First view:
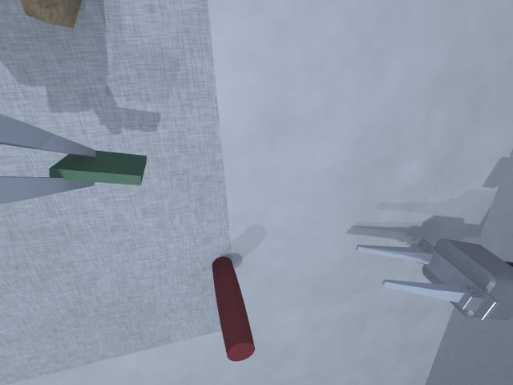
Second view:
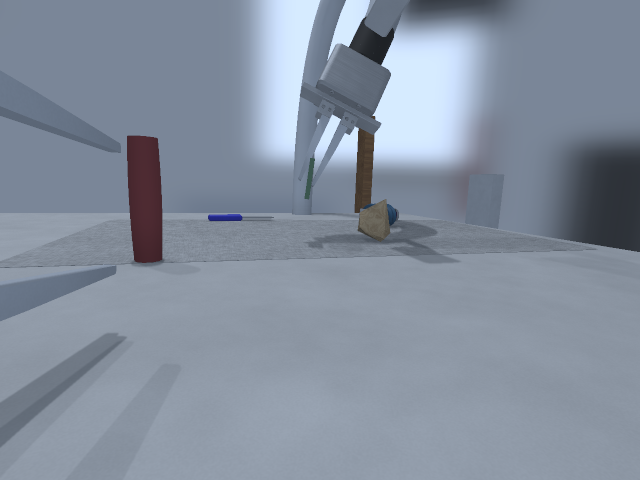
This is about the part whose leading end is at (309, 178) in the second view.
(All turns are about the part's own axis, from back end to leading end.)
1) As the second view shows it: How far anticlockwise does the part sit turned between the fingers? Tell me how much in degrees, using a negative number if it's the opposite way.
17
